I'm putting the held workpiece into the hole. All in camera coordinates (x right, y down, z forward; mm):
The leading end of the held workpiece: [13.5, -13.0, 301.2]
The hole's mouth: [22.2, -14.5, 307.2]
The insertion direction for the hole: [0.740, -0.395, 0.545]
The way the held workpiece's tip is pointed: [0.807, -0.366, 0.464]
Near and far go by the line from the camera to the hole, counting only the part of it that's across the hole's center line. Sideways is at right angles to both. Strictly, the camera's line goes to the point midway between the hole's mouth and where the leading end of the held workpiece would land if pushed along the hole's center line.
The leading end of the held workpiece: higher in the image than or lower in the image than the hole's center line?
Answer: higher
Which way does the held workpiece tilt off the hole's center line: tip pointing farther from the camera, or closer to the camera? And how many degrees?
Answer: closer, 5.4°
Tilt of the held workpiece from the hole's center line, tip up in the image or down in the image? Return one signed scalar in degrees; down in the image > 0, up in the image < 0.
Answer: 3.2
